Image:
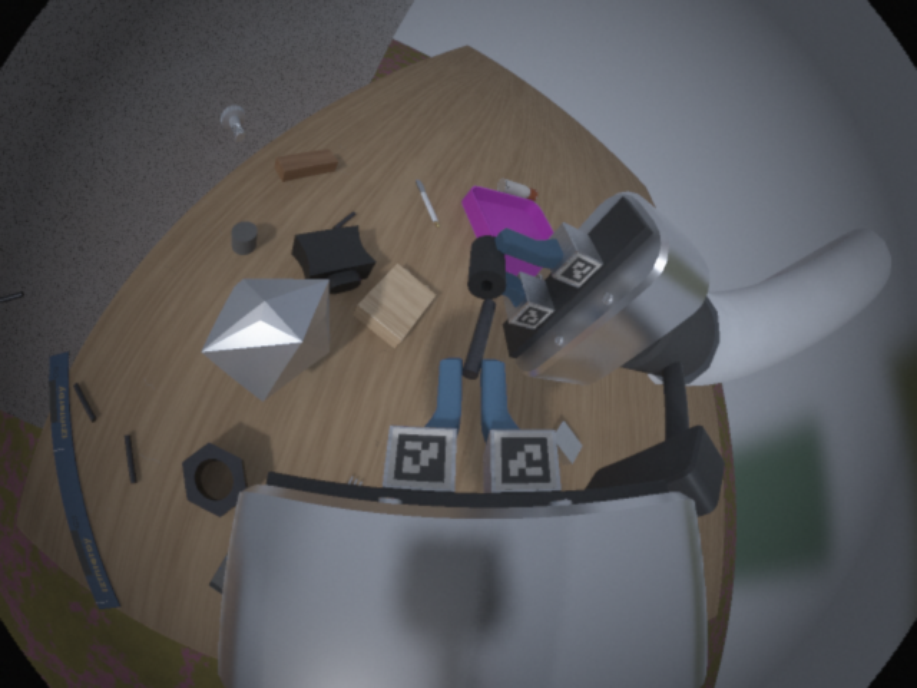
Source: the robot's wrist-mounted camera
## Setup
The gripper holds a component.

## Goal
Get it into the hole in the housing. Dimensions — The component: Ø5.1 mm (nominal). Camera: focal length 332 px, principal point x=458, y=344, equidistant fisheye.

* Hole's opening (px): x=486, y=285
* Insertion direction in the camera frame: [0.08, -0.79, 0.61]
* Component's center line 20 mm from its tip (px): x=477, y=347
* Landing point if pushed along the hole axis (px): x=489, y=284
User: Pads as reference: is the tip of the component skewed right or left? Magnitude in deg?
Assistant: 13 degrees right
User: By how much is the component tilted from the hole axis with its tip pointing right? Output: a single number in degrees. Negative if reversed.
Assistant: 10
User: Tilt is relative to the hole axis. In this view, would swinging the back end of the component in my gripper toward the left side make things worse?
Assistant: Yes
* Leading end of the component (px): x=489, y=304
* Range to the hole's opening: 12.7 cm
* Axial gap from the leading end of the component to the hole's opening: 11 mm
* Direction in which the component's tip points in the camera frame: [0.25, -0.76, 0.60]
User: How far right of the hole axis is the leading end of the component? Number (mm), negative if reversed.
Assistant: 1
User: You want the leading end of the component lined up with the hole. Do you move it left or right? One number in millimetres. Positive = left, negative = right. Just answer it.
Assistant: 1
